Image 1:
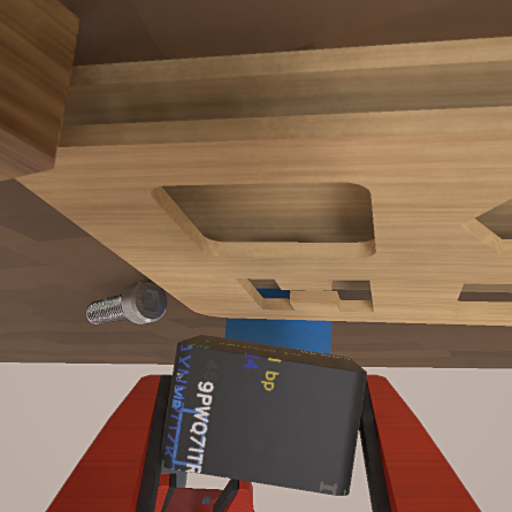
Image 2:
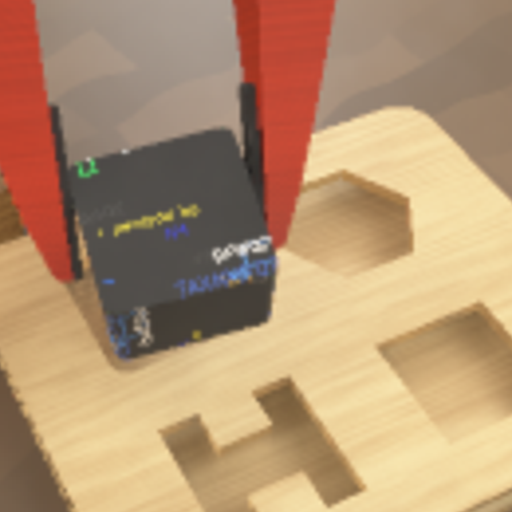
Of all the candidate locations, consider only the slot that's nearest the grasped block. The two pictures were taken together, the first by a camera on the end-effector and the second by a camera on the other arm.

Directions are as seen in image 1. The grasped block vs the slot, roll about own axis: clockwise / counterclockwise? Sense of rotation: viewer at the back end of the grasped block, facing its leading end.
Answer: Clockwise
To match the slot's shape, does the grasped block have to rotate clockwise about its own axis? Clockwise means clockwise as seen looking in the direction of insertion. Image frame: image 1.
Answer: No
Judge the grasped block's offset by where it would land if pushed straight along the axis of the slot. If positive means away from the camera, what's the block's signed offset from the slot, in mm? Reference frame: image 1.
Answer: +14.3 mm
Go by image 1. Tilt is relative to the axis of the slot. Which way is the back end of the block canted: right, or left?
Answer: It's canted left.
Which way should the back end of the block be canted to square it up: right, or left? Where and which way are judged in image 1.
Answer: It should be canted right.
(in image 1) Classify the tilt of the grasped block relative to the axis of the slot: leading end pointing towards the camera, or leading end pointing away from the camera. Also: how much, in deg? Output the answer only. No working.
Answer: Towards, 13.4 deg
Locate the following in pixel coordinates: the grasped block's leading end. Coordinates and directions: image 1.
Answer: (273, 351)
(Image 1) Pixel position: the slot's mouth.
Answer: (273, 226)
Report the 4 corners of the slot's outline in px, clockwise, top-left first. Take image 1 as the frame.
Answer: (142, 186), (369, 181), (376, 258), (207, 257)
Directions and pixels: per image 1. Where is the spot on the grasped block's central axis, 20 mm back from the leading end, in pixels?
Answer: (259, 444)
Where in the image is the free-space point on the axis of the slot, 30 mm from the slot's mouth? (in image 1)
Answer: (261, 377)
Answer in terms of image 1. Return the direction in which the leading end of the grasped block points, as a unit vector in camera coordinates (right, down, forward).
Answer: [0.15, -0.99, 0.02]
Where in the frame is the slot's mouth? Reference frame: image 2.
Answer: (156, 293)
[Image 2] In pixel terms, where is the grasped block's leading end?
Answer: (175, 272)
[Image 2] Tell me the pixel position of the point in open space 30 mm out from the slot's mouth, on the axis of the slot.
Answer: (151, 205)
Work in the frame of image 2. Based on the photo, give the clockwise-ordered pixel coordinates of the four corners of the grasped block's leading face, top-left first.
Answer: (79, 224), (229, 186), (275, 322), (116, 363)
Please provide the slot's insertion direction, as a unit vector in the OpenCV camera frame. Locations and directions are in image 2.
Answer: [0.02, 0.53, 0.85]
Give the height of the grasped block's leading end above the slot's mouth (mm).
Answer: 22.5 mm
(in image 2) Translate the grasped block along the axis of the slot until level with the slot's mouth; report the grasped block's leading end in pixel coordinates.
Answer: (177, 335)
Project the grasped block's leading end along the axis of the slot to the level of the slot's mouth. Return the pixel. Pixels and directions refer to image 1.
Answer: (280, 250)
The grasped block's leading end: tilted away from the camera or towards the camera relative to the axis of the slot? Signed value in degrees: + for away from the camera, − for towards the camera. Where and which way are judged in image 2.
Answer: +14.0
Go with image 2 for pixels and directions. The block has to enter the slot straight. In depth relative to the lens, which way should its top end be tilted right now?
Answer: Away from the lens
